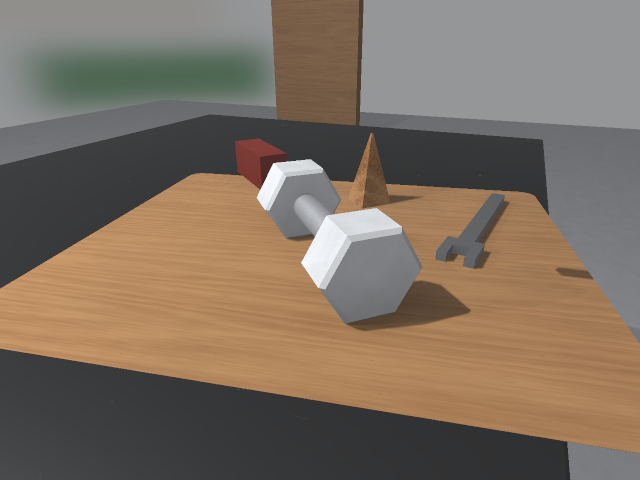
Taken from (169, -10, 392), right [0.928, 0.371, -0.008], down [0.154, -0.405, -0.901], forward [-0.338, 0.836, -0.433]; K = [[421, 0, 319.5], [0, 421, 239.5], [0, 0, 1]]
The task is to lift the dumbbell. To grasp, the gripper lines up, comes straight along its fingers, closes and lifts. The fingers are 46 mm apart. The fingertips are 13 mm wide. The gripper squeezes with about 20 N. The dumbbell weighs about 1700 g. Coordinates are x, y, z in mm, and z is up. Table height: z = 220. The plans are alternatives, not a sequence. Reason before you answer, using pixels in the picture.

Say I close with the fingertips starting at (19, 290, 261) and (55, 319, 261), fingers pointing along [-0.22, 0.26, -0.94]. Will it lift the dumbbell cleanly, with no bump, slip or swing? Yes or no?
Open fingertips: (287, 209) and (338, 203)
Their height above the table: 41 mm
Way in: clear.
The fingers overlap it by 6 mm from their tips.
They meet a corner or a slope.
That's too steep for friction to hold.
Answer: No

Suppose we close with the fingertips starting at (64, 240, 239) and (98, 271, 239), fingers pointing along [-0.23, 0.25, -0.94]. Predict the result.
Open fingertips: (315, 267) and (371, 256)
Their height above the table: 19 mm
Way in: a finger hits the dumbbell at (323, 229).
Answer: A finger hits the dumbbell on the way in.
